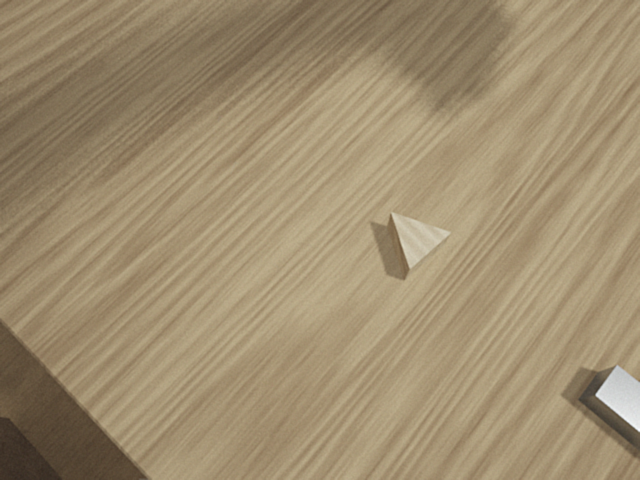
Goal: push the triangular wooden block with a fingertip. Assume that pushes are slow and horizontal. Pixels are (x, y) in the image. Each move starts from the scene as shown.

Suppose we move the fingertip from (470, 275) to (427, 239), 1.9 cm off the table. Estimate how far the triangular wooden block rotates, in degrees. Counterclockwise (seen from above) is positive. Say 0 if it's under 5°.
27

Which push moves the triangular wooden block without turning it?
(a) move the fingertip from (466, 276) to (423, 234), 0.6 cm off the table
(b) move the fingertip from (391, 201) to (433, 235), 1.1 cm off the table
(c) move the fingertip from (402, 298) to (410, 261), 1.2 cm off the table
(c)

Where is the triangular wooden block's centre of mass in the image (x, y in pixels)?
(414, 244)

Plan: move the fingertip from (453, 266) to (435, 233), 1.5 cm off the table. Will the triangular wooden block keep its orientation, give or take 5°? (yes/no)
no
